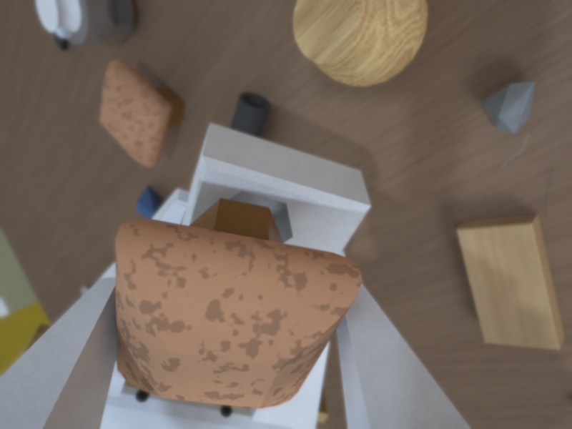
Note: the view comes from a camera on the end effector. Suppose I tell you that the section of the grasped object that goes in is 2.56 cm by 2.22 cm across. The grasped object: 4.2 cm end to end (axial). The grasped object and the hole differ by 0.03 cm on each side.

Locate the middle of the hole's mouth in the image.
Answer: [251, 226]
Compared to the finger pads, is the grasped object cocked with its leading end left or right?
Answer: Right
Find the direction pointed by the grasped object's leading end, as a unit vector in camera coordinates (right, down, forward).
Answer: [0.00, -0.66, 0.75]
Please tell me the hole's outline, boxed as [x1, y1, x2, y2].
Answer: [209, 192, 292, 255]
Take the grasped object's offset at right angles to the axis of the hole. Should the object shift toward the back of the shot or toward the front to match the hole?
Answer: Toward the back
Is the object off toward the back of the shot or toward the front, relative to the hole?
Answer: Toward the front
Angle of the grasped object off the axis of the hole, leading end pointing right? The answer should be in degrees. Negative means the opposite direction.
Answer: +1
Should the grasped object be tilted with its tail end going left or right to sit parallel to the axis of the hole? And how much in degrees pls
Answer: 1 degree right
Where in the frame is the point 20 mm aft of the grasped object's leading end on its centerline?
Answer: [230, 290]
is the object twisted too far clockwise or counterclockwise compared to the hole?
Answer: counterclockwise
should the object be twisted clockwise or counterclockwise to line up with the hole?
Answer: clockwise
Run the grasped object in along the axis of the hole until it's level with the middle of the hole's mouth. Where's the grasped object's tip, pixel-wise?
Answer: [239, 211]
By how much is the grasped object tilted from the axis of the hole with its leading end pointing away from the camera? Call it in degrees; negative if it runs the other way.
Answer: -2
